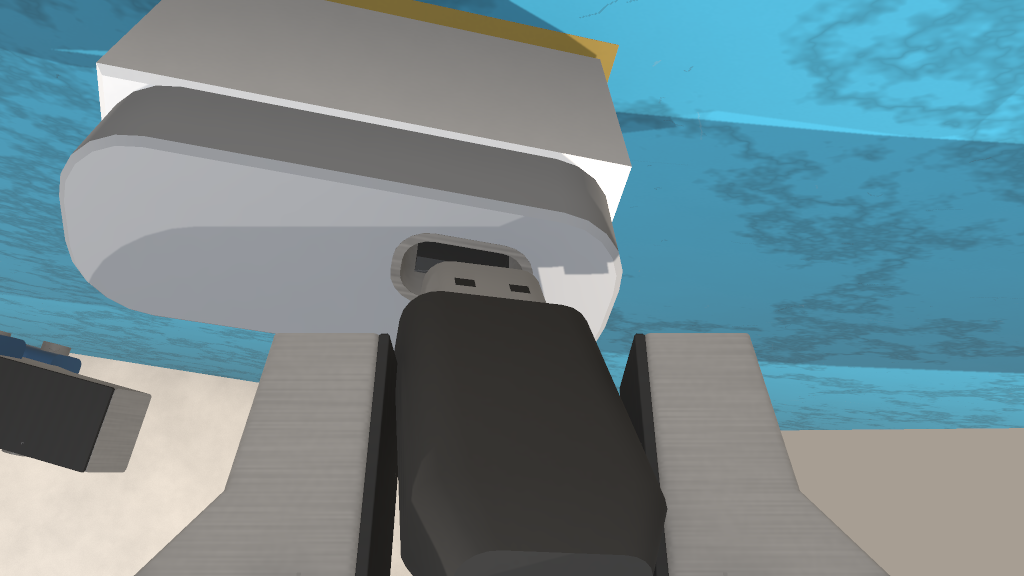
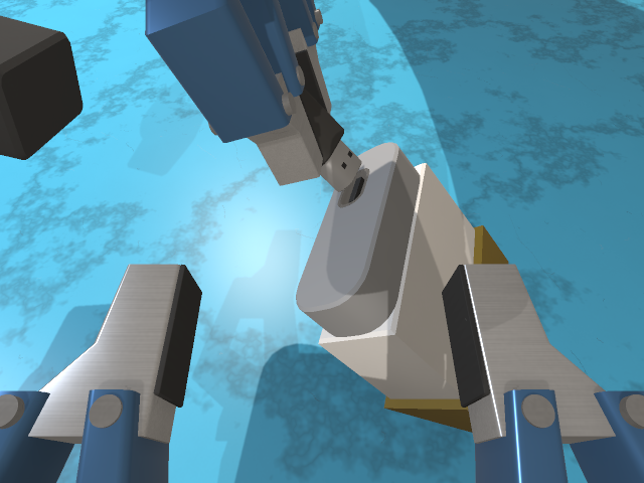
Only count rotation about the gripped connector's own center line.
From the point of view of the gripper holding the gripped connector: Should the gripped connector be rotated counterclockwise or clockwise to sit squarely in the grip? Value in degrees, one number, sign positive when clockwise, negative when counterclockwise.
-12.3

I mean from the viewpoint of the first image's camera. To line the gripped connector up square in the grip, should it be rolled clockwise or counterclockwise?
counterclockwise

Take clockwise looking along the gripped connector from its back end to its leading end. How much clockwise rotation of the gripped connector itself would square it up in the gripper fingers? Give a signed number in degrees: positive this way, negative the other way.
-12.3

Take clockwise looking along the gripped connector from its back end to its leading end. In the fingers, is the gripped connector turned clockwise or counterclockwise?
clockwise
